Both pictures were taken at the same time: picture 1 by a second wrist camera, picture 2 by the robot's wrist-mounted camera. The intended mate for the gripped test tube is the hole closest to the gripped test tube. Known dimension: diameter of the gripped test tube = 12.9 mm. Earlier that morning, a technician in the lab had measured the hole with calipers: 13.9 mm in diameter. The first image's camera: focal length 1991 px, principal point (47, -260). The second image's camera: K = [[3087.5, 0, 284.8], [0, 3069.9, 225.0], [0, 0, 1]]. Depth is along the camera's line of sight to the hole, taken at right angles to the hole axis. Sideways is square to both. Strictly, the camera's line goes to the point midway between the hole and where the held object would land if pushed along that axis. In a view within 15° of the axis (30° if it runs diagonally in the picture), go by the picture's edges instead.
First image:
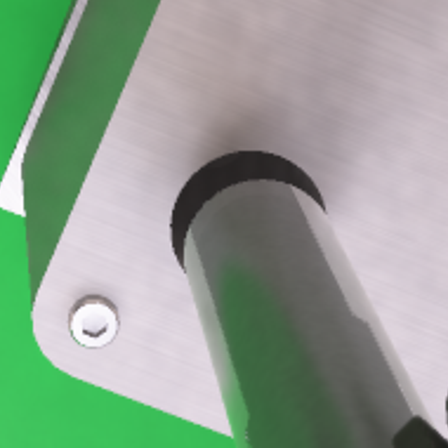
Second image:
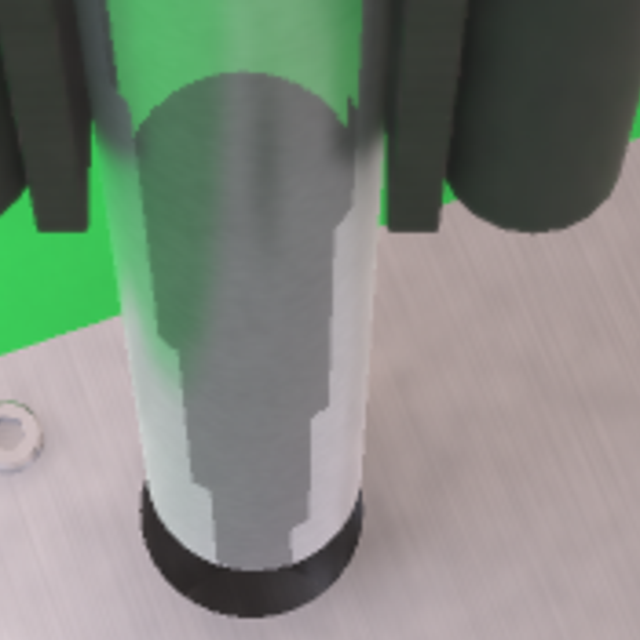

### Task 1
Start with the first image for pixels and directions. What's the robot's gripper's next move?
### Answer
It's lined up and straight, so push it straight in.
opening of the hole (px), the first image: (248, 227)
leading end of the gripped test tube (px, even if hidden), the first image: (258, 249)
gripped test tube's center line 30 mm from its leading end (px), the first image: (320, 406)
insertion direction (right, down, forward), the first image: [-0.04, -0.10, 0.99]
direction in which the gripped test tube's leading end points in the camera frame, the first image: [-0.04, -0.11, 0.99]
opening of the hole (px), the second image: (251, 509)
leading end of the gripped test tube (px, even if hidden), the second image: (254, 471)
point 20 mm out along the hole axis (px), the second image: (248, 407)
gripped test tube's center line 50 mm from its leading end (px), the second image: (240, 145)
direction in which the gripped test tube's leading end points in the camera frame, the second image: [0.00, 0.37, 0.93]
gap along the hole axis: 7 mm
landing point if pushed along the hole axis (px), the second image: (255, 503)
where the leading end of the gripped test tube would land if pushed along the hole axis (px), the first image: (247, 222)
